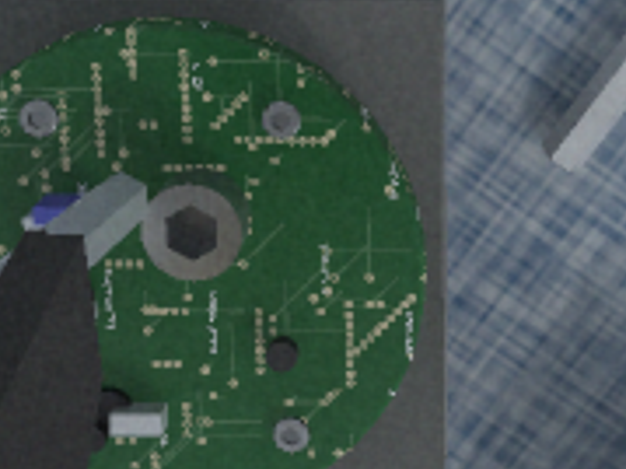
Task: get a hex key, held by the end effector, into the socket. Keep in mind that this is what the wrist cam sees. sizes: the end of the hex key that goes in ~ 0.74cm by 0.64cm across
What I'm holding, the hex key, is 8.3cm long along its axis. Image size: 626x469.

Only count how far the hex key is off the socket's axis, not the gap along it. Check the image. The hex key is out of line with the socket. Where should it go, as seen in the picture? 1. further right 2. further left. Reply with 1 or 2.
1
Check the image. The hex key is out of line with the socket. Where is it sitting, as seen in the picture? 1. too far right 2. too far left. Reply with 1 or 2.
2
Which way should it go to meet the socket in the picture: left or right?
Right
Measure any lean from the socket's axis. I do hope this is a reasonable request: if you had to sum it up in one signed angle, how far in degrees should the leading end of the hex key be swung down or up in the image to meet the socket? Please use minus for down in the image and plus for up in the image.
+2.5°
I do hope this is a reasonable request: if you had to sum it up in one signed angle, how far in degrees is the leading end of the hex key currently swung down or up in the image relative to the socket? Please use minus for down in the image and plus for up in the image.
-2.5°
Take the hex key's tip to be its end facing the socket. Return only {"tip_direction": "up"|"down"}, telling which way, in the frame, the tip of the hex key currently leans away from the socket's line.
{"tip_direction": "down"}
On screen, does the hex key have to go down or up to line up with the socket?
Down
